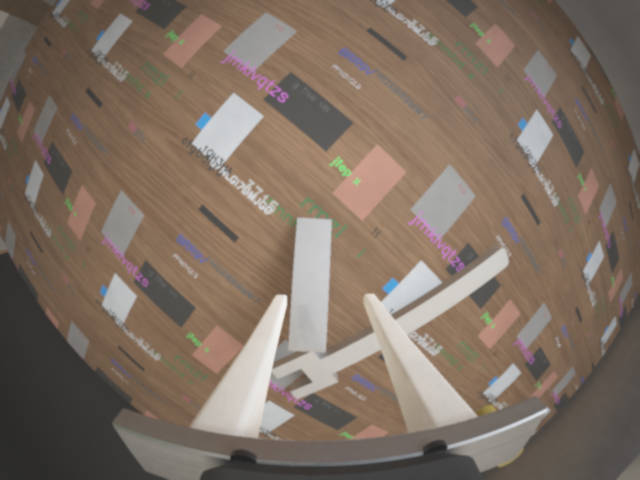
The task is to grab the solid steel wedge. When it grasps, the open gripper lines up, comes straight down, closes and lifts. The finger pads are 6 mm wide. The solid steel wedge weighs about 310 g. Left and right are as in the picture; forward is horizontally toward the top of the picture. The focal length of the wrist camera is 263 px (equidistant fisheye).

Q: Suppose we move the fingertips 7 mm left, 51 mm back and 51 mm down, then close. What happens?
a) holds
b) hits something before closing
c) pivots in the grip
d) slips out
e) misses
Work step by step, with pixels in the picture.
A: Open fingertips: (286, 333) and (338, 333)
Their height above the table: 9 mm
Way in: clear.
Between the pads: nothing. They close 3 mm to the side of it.
Answer: e
